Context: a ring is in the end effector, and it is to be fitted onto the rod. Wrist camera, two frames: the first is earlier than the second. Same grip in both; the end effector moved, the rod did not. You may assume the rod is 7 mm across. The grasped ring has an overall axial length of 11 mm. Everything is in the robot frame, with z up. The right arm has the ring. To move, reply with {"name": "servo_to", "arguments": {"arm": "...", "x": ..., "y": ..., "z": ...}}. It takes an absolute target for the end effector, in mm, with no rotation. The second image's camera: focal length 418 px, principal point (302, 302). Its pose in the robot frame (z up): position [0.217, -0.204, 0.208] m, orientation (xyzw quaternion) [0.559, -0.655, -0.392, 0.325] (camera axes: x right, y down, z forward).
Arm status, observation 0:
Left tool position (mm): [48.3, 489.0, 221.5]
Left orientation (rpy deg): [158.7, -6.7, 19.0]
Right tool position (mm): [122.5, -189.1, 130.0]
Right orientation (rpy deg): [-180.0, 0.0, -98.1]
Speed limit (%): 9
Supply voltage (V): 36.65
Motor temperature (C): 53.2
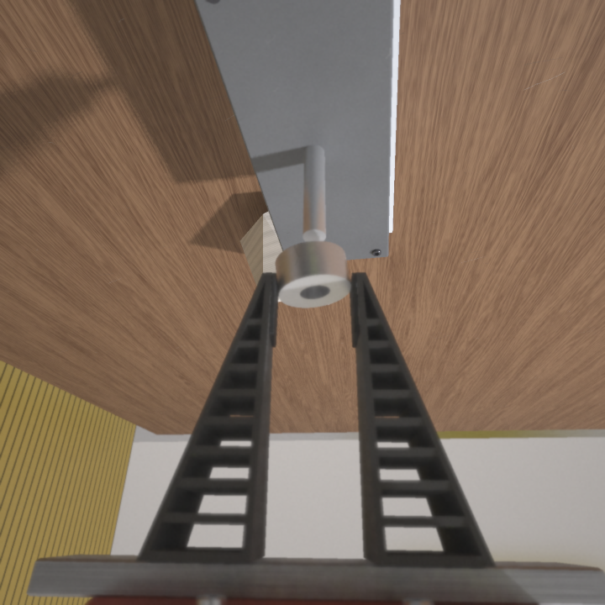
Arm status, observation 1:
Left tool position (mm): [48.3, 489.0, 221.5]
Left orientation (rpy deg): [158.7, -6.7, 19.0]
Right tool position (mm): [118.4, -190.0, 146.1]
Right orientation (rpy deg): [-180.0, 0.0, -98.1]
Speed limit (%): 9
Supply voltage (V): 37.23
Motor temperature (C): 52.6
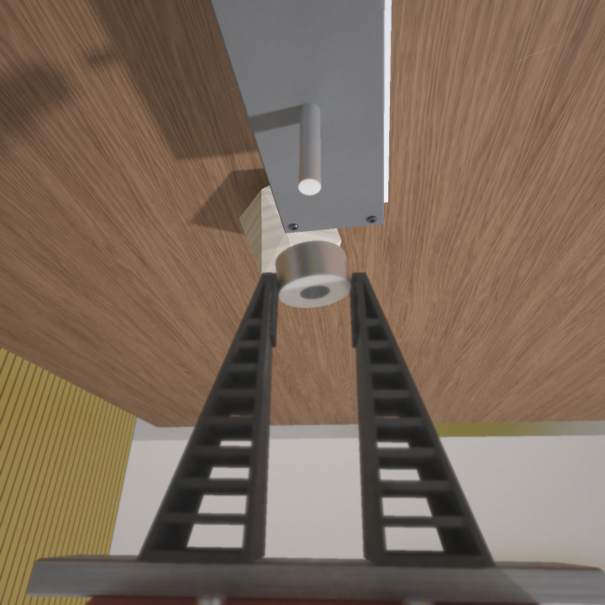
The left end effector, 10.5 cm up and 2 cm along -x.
{"name": "servo_to", "arguments": {"arm": "left", "x": 28.3, "y": 489.0, "z": 326.5}}
